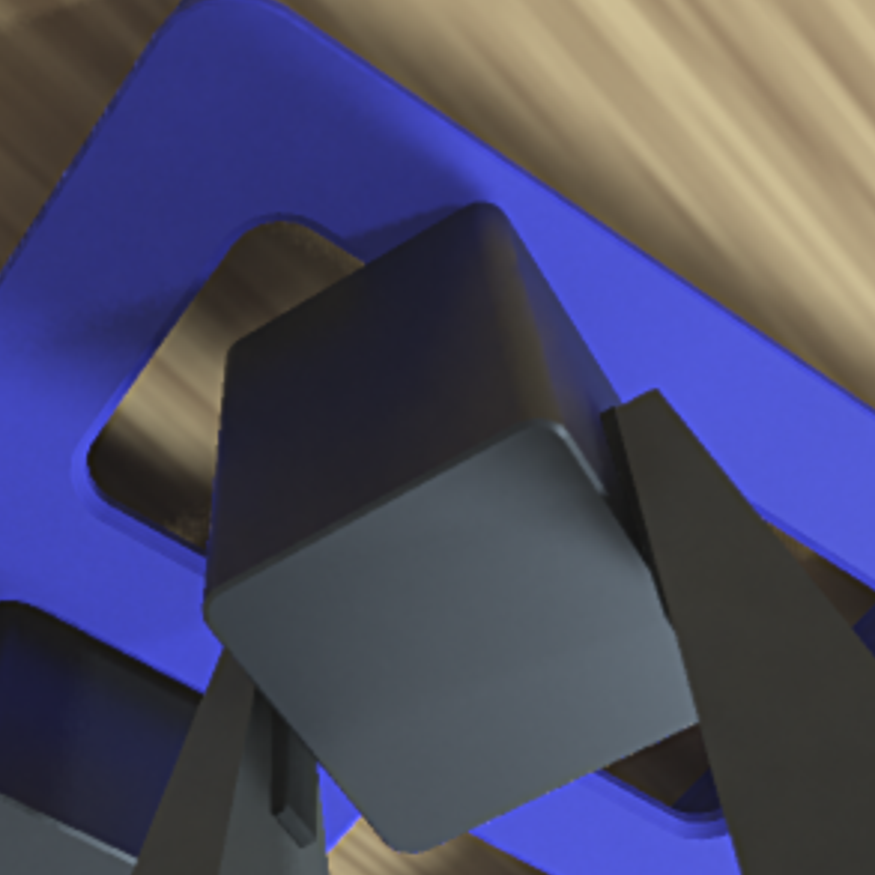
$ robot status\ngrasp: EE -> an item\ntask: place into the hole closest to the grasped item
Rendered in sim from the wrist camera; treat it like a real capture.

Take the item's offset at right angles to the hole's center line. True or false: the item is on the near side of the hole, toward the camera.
True

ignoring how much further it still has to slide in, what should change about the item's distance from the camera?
make it farther

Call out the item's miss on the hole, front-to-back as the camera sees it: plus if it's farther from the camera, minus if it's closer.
-4 mm

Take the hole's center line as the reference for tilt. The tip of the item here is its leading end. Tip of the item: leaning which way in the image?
Right

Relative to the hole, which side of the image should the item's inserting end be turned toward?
Left

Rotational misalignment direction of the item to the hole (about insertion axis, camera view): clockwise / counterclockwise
clockwise

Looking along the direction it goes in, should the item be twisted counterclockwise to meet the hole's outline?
Yes.

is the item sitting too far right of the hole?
yes

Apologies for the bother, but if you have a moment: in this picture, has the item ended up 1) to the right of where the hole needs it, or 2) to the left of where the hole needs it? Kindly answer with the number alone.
1

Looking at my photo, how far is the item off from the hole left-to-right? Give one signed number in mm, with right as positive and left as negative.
+12 mm
